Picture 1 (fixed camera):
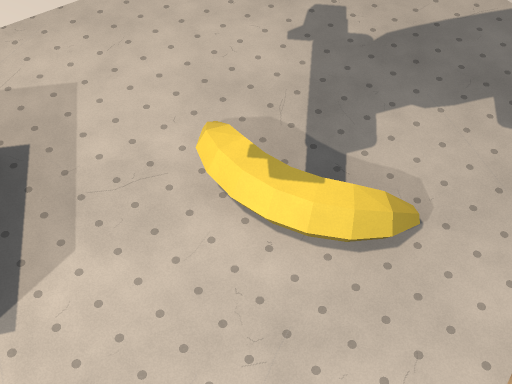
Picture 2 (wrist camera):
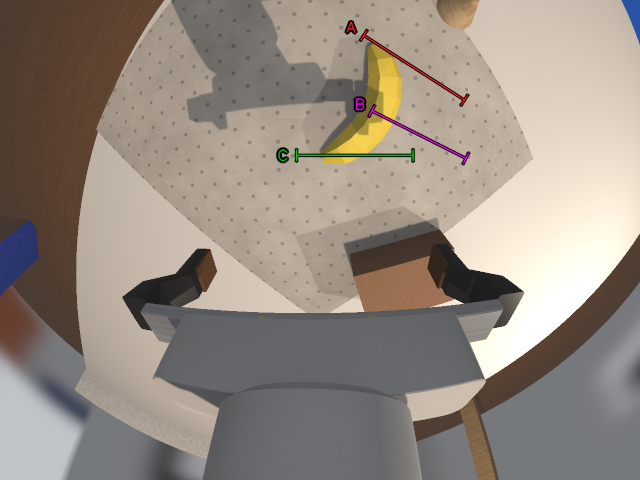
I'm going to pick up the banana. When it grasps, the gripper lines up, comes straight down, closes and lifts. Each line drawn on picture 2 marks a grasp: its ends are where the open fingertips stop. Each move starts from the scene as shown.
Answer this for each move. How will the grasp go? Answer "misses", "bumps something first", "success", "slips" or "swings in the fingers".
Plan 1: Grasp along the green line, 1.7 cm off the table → slips
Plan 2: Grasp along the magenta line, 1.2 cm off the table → bumps something first
